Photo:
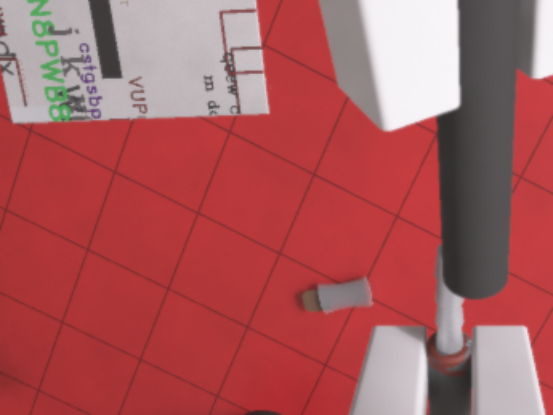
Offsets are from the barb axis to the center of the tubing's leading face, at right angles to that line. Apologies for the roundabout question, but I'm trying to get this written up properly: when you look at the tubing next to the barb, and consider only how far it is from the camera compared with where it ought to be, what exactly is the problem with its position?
It's too close to the camera
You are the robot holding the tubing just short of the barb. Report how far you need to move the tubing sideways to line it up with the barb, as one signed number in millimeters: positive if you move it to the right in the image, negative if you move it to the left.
-3.9 mm
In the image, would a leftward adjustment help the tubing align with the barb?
Yes
